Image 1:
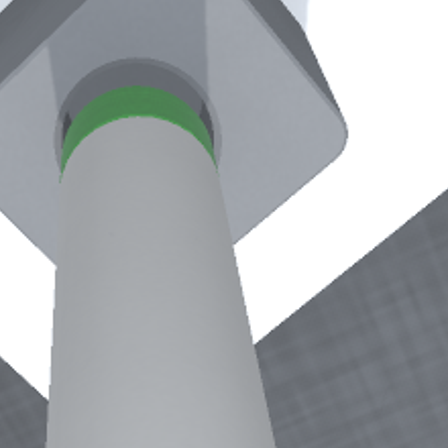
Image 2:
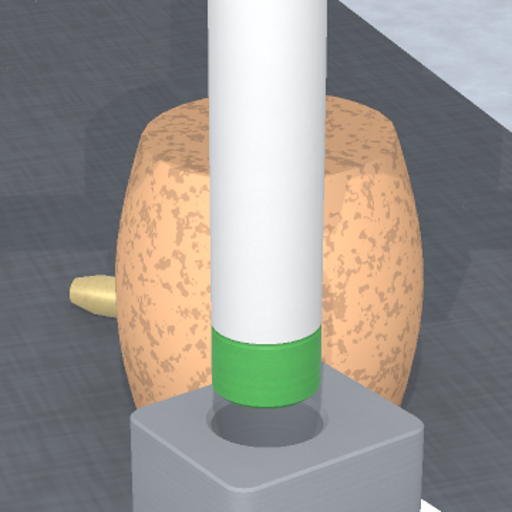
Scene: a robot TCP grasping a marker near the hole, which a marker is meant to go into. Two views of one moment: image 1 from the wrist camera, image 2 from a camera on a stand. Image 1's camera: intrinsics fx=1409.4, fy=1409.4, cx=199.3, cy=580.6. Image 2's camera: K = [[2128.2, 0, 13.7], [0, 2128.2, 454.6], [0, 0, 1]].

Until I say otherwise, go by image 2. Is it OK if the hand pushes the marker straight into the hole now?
Yes. It's lined up and straight, so slide it straight in.
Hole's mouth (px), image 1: (138, 143)
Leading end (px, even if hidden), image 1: (137, 160)
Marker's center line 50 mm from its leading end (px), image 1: (151, 341)
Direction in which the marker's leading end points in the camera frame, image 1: [-0.06, -0.58, 0.81]
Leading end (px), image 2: (265, 386)
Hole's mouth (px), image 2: (267, 418)
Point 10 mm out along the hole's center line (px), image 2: (267, 366)
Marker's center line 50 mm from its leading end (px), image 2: (266, 107)
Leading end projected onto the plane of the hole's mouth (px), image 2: (265, 418)
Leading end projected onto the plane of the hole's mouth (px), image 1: (136, 144)
